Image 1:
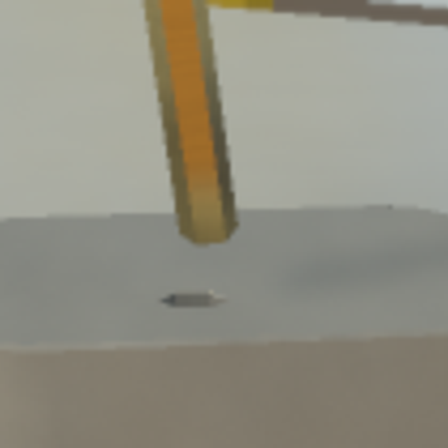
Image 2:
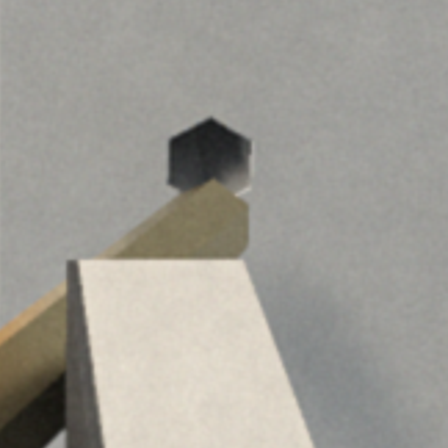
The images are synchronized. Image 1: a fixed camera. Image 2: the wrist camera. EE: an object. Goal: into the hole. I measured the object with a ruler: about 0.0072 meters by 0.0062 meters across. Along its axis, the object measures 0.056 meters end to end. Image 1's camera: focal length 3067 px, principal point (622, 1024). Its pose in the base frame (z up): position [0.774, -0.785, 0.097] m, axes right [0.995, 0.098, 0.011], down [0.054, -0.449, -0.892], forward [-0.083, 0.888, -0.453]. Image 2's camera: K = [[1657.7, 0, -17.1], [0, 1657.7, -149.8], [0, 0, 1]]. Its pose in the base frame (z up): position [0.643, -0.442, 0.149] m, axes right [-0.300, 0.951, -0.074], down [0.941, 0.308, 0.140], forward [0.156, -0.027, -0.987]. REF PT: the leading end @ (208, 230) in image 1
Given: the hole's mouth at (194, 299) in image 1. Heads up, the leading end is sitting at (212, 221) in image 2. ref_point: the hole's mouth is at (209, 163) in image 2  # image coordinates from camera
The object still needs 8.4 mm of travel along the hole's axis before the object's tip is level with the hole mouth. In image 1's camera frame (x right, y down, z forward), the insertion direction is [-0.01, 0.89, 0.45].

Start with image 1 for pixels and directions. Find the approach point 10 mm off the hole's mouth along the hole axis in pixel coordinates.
(189, 216)
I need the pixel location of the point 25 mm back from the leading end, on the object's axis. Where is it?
(180, 39)
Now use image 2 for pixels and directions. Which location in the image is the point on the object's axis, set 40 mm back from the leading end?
(41, 368)
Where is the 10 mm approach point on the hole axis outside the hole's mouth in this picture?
(217, 203)
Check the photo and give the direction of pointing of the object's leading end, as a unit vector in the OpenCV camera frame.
[0.39, -0.02, 0.92]
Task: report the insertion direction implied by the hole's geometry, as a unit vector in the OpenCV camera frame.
[0.07, -0.14, 0.99]
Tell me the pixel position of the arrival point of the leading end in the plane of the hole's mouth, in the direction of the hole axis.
(206, 187)
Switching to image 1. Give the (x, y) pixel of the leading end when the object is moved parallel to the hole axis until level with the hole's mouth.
(212, 299)
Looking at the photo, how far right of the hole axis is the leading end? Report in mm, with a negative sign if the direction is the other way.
2.2
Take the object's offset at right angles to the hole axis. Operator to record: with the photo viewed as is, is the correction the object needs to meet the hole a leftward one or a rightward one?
Leftward
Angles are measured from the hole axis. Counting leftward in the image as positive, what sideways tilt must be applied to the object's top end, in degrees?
-5°
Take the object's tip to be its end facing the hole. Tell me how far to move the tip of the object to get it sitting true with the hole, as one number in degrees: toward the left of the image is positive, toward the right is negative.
5°
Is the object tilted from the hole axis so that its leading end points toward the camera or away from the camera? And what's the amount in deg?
away, 19°
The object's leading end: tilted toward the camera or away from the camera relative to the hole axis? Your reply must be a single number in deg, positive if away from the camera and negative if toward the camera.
19
